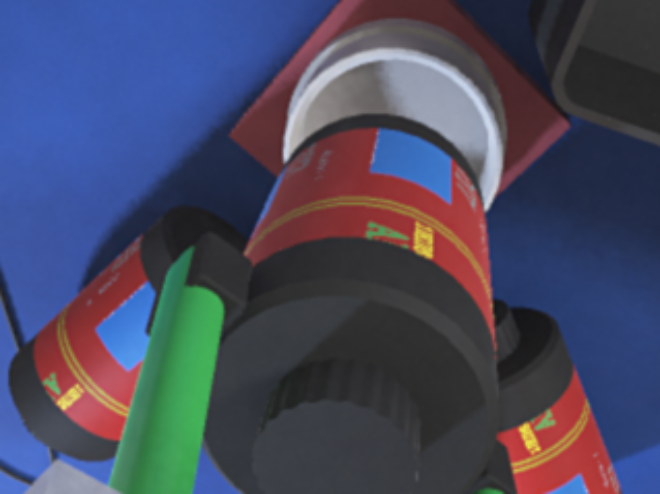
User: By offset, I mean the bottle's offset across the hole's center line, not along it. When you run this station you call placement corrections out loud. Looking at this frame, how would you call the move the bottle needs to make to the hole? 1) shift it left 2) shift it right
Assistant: 2

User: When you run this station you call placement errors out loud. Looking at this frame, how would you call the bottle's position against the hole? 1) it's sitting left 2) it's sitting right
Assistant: 1

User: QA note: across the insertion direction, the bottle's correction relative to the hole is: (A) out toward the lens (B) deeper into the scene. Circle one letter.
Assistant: B

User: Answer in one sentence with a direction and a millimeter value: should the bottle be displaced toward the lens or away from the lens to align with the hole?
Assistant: It should be displaced 1 mm away from the lens.
